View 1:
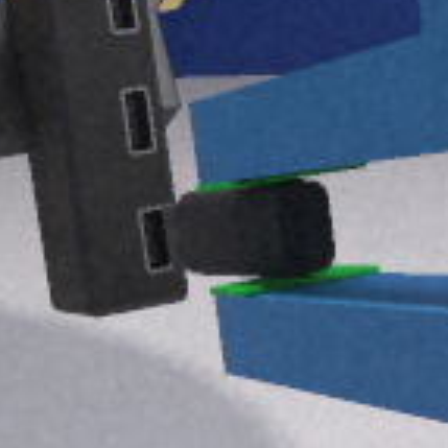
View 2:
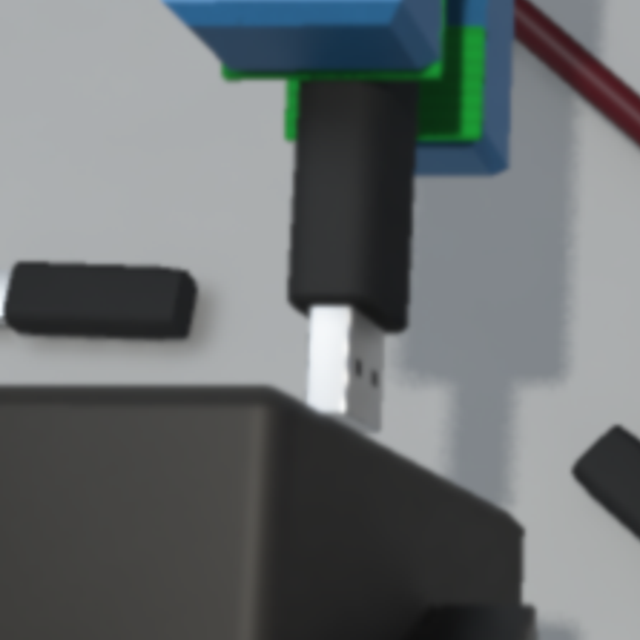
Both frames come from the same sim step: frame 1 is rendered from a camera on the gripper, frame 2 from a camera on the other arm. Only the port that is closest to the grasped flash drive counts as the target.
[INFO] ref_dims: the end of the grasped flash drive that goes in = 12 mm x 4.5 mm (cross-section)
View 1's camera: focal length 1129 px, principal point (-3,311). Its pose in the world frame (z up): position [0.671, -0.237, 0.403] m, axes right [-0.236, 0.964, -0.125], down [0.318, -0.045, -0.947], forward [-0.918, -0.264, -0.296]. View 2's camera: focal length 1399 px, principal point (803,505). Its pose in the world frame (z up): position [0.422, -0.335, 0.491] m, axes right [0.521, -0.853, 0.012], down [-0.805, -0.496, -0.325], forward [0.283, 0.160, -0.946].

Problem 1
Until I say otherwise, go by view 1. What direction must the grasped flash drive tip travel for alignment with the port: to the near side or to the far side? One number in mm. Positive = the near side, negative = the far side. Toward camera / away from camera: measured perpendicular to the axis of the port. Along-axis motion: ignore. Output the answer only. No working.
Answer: 1
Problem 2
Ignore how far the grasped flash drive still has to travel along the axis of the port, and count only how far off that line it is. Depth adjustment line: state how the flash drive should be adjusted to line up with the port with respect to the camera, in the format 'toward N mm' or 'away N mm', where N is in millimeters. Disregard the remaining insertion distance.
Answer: toward 1 mm
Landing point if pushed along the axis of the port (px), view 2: (340,498)
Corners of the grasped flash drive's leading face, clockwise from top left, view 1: (161,205), (182,201), (190,260), (169,263)
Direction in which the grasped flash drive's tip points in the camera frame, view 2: [-0.01, 0.99, -0.13]
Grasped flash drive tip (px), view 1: (176,232)
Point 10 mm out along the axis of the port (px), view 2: (356,411)
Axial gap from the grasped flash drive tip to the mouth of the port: 8 mm
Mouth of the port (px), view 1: (156,239)
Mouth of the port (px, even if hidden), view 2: (352,499)
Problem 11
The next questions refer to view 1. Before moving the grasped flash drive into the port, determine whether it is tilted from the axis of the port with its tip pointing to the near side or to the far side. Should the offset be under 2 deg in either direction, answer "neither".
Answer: neither
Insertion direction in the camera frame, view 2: [-0.01, 0.99, -0.13]
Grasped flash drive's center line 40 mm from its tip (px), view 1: (275,228)
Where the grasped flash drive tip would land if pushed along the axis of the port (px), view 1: (159,233)
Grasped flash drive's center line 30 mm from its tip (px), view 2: (356,164)
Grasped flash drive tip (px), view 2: (344,423)
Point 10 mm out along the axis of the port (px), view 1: (176,239)
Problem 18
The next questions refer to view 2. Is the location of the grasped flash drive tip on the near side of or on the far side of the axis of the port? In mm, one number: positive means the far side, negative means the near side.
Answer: -1
